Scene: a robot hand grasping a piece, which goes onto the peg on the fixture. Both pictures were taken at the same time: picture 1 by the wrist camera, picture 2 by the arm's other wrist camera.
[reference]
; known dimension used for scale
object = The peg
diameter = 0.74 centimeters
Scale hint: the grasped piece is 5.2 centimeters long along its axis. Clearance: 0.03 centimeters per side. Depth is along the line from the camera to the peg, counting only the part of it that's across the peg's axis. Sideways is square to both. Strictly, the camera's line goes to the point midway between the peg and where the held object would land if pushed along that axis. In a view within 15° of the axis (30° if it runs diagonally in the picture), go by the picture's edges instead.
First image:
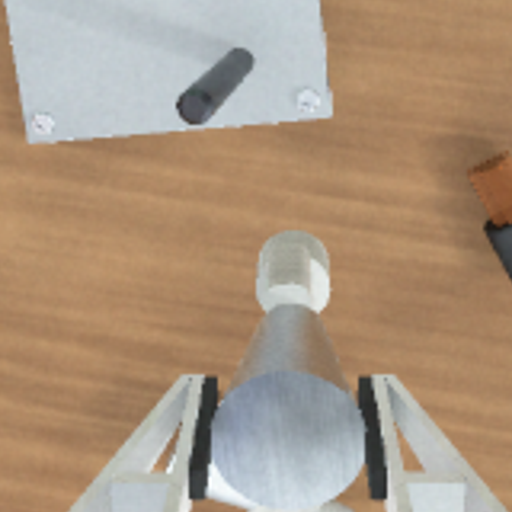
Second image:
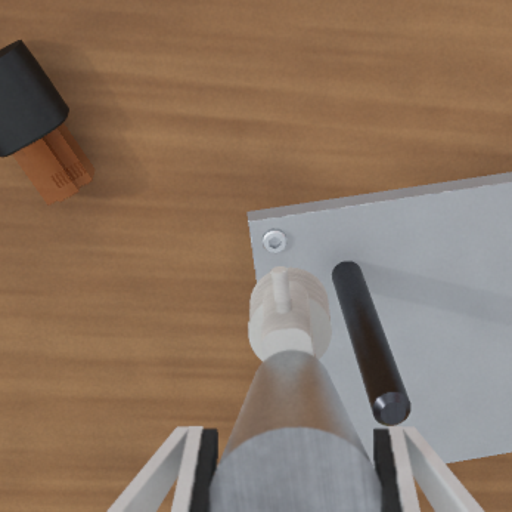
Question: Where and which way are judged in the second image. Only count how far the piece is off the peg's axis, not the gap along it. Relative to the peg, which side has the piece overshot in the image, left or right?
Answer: Left

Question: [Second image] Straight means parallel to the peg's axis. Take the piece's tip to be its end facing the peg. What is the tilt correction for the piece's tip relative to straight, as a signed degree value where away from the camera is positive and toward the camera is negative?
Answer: -4.3°

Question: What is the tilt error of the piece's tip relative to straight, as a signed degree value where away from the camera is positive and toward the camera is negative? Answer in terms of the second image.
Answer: +4.3°

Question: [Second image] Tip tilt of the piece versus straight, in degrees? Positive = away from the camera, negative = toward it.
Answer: +4.3°

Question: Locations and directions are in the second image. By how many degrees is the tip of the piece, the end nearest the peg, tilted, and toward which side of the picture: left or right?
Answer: 4.1° to the right

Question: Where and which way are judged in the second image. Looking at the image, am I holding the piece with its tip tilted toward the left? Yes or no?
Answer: No

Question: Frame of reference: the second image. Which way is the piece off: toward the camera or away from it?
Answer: Toward the camera, 31.8 mm.

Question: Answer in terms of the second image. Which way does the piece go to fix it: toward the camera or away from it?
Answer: Away from the camera, 31.8 mm.

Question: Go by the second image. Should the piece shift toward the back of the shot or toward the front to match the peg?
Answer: Toward the back
